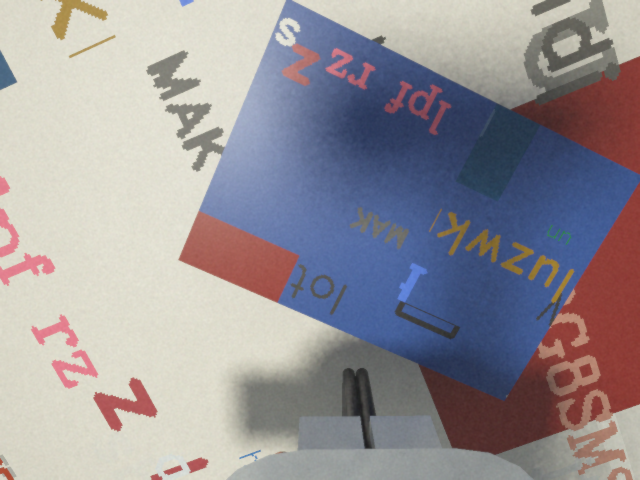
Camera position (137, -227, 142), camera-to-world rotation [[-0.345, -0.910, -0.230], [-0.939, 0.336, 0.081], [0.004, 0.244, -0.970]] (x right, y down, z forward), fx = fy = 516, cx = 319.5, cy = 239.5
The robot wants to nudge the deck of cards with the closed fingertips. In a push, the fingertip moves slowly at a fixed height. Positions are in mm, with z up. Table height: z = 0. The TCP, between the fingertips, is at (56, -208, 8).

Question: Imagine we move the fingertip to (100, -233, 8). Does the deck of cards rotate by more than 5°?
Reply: No.

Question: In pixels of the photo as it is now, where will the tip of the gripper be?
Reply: (388, 238)

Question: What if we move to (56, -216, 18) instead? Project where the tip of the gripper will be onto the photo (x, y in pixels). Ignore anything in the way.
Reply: (385, 415)
